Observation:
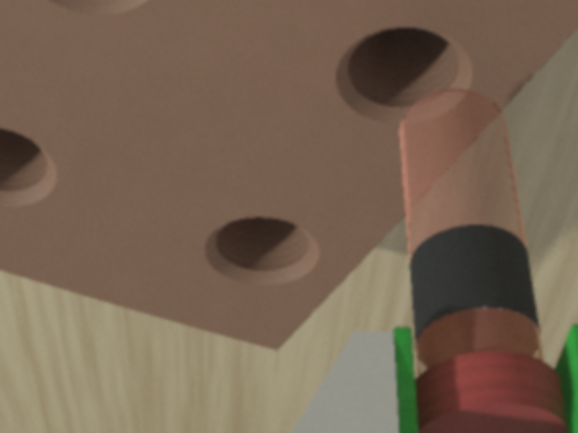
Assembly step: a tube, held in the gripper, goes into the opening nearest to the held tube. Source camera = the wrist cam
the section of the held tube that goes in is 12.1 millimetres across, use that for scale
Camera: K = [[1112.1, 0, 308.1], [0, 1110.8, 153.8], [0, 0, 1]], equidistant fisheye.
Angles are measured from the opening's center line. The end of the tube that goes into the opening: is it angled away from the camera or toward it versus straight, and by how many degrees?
Away from the camera, 2°
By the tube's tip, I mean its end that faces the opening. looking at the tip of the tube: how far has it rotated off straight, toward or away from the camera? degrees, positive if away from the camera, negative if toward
+2°
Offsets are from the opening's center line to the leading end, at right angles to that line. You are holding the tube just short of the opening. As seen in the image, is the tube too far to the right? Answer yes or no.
Yes
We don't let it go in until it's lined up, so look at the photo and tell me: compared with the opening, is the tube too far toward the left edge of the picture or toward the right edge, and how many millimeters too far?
Toward the right edge, 5.0 mm
